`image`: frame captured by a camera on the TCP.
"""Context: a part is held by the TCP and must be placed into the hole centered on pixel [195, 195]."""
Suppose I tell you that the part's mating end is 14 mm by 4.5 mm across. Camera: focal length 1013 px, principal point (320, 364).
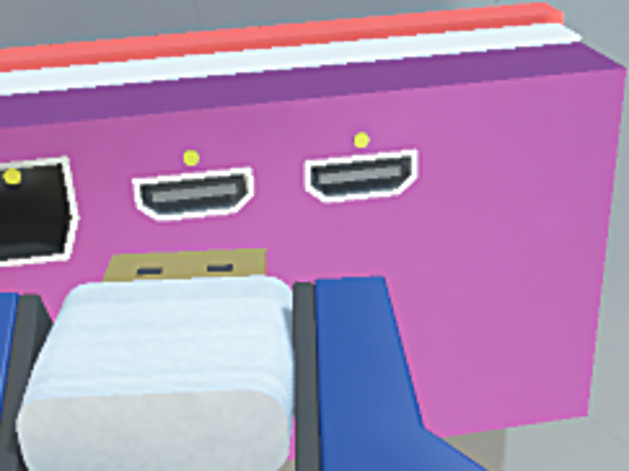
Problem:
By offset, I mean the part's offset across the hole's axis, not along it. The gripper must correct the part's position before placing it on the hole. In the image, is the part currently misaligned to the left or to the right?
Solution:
To the left
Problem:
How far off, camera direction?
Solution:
9 mm too close to the camera.
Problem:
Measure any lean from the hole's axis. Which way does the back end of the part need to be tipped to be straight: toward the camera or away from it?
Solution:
The back end needs to be tipped away from the camera.
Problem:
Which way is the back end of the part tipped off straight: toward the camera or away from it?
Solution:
The back end is tipped toward the camera.
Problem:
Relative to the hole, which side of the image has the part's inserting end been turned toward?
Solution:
Right
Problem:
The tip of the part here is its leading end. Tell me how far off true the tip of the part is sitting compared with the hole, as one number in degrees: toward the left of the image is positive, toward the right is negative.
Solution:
-10°
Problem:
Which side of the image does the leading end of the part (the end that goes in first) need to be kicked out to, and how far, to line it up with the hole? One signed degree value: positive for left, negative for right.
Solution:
10°
